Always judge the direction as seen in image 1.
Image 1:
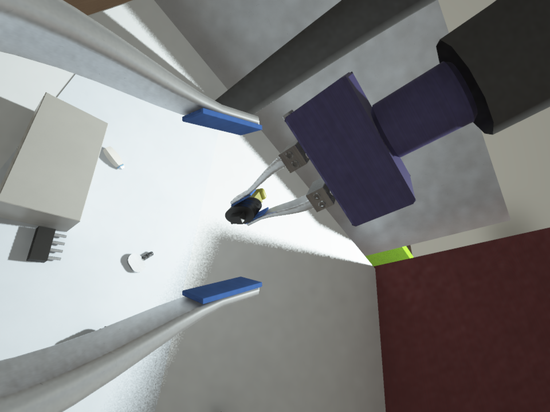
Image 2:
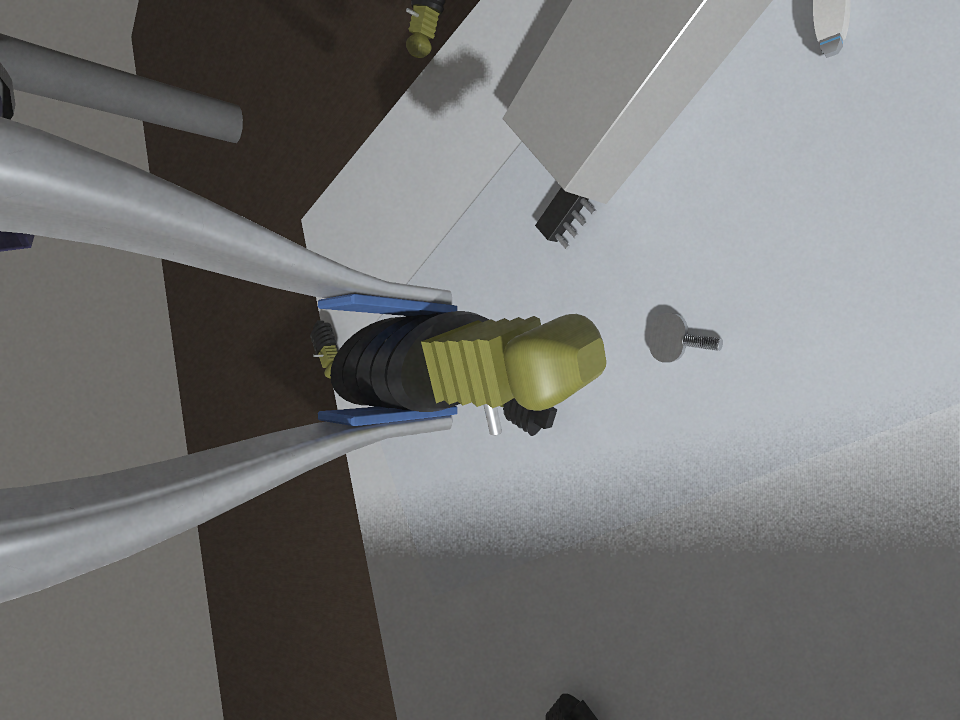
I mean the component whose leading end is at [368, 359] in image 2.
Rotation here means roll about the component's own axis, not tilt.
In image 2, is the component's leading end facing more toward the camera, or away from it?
away
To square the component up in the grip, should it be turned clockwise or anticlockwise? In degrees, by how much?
anticlockwise, 18°
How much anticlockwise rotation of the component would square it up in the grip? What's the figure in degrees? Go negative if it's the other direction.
18
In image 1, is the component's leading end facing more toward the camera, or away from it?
toward
